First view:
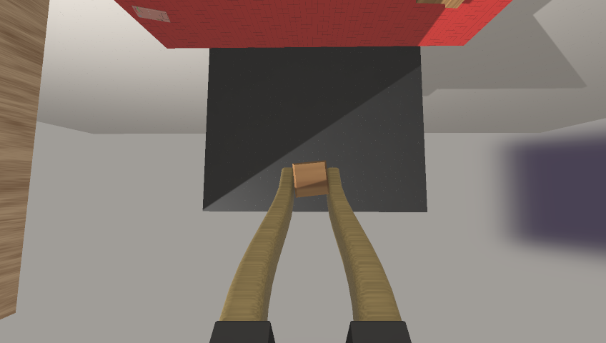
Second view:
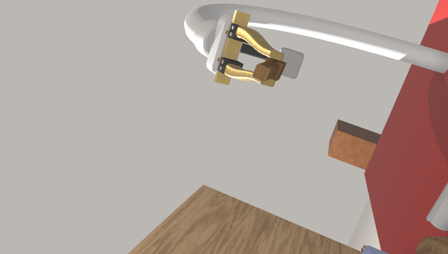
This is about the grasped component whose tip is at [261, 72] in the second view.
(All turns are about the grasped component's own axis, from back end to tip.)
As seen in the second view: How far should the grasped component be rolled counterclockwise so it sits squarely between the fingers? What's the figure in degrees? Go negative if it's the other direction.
6
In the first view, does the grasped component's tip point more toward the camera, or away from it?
Away
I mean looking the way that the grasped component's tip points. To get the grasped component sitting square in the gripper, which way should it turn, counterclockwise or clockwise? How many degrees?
6 degrees clockwise
